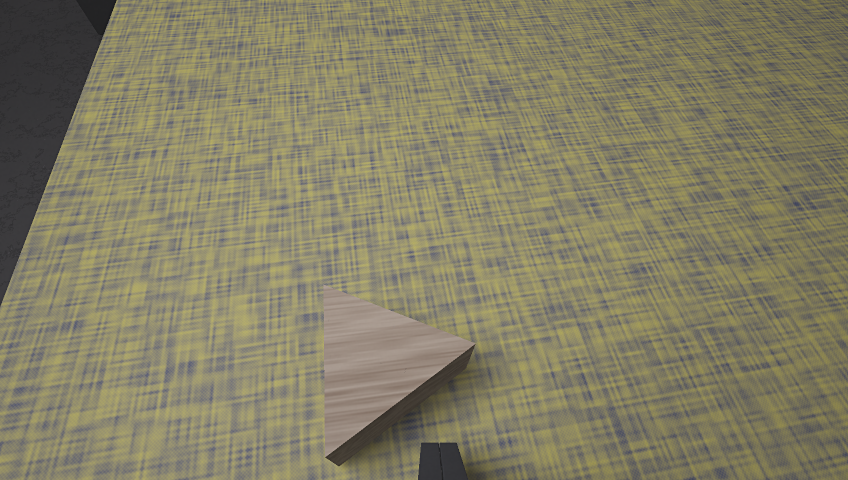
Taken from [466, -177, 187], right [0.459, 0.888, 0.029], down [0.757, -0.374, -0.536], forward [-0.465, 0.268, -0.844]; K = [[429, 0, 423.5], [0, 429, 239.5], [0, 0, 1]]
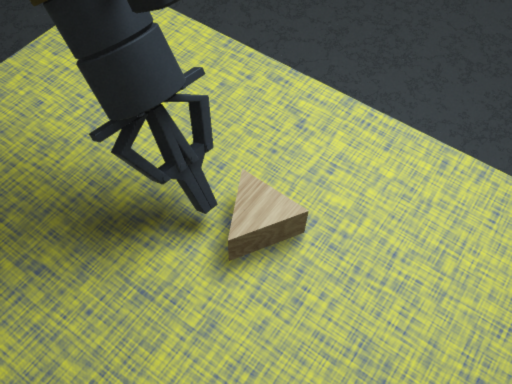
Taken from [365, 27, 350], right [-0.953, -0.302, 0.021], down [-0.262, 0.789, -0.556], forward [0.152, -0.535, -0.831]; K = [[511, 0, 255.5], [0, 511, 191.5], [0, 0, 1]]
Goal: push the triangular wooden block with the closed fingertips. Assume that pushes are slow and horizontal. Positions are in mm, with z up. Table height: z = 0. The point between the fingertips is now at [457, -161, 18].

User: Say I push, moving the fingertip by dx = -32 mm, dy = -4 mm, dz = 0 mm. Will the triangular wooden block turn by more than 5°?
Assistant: No.

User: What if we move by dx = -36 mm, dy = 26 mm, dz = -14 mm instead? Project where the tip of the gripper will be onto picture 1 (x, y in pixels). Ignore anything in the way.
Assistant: [450, 352]

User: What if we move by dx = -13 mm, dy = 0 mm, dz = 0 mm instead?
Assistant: [421, 427]
